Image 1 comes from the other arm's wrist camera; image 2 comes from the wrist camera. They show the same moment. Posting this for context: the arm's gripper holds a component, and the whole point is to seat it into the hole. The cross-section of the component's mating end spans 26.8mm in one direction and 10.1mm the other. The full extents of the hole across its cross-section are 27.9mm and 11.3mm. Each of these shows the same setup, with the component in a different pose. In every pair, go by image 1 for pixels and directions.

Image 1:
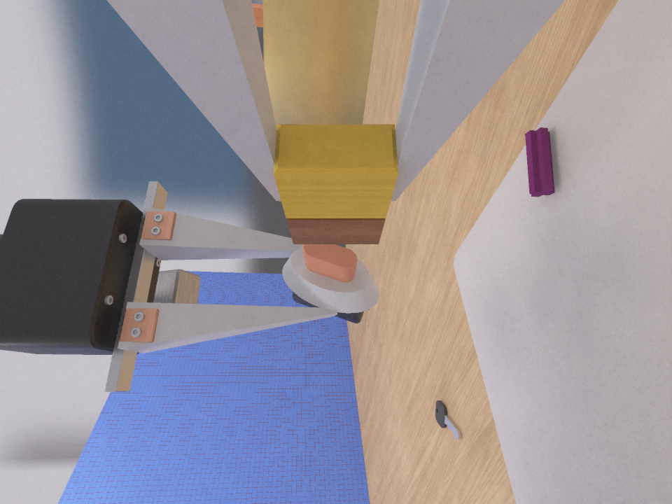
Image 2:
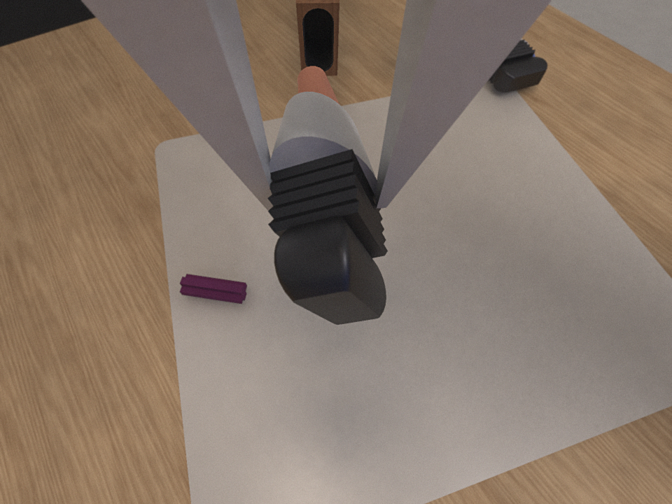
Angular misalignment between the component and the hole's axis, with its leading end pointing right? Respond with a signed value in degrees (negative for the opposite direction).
1
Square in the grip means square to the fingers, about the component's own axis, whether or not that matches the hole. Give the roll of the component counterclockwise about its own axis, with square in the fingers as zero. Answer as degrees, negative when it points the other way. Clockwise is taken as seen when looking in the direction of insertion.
19
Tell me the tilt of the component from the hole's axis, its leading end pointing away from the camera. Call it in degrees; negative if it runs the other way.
3
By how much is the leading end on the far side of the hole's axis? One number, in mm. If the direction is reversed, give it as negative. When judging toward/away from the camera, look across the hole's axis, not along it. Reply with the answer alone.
0.2
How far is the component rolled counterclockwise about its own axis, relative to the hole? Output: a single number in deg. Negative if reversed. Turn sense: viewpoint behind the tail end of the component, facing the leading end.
20
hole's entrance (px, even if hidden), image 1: [335, 225]
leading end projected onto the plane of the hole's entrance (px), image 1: [328, 224]

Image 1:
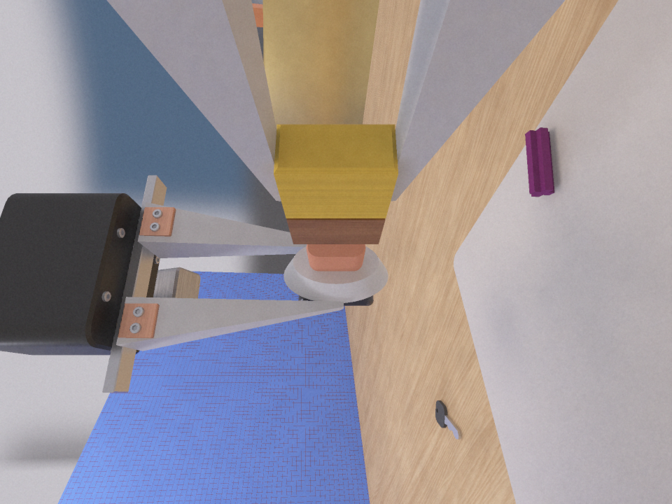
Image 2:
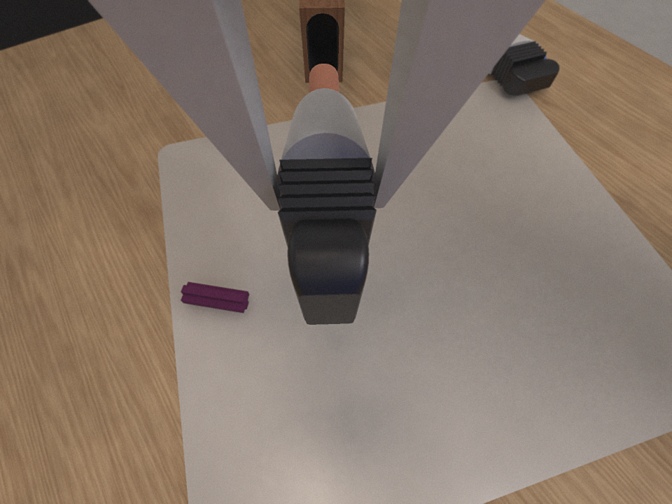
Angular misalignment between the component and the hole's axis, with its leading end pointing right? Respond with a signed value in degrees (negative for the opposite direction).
0
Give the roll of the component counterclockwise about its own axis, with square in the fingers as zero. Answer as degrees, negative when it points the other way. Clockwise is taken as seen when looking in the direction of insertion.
0
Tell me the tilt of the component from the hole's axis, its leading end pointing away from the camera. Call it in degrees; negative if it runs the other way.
0
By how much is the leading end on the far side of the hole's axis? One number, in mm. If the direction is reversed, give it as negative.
0.0
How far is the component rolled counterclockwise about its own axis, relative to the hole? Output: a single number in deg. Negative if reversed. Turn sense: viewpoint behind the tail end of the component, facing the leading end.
0
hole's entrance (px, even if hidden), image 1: [335, 225]
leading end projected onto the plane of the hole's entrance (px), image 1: [335, 225]

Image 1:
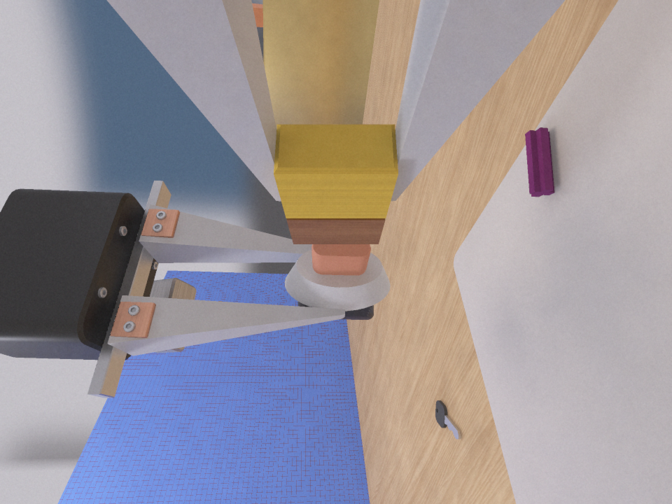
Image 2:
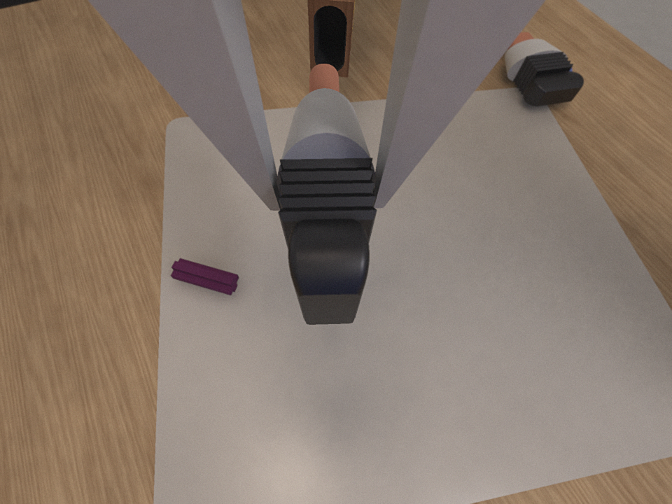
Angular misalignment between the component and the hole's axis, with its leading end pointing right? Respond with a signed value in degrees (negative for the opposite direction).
2
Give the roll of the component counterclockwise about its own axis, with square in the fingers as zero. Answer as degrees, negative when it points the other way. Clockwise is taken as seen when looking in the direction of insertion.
0
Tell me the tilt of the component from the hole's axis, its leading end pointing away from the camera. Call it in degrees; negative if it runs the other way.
7
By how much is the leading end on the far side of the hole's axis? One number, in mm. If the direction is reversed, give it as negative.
0.1
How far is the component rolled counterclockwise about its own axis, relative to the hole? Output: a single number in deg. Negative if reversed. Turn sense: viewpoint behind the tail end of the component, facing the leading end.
1
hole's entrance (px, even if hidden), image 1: [335, 225]
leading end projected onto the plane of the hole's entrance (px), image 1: [342, 225]

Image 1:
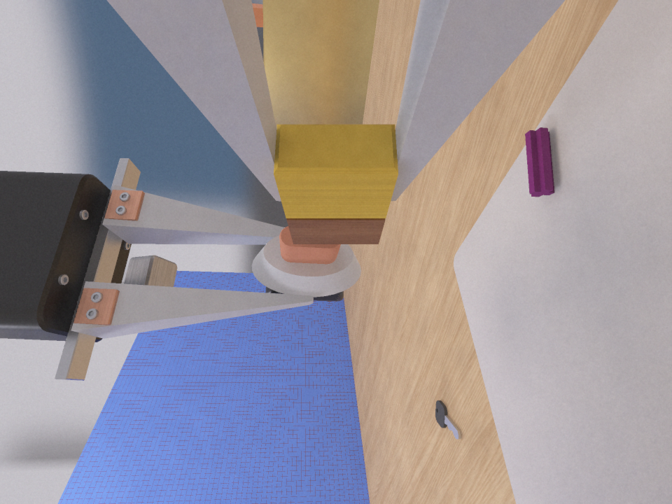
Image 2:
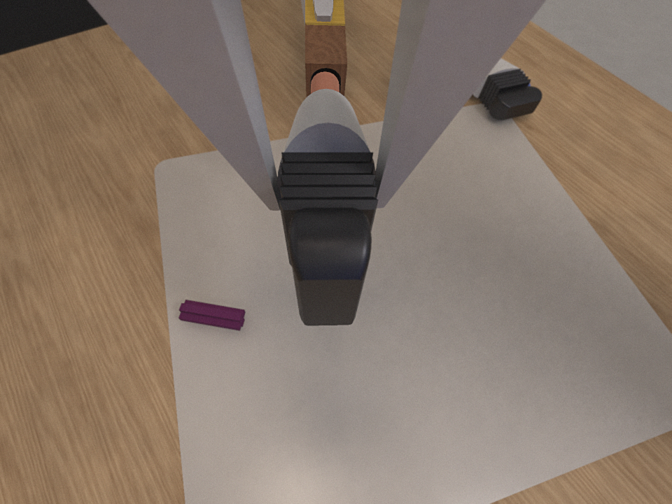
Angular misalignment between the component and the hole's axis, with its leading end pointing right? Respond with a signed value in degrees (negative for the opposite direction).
6
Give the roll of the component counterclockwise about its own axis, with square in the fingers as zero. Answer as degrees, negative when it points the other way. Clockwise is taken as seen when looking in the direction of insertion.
-2
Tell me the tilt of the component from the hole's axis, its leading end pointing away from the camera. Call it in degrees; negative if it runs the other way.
-1
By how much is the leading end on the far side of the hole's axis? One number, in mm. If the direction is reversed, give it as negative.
1.6
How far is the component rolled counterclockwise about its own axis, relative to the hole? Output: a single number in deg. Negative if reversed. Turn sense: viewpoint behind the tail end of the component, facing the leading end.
1
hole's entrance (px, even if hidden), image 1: [335, 225]
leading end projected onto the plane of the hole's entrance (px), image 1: [308, 223]
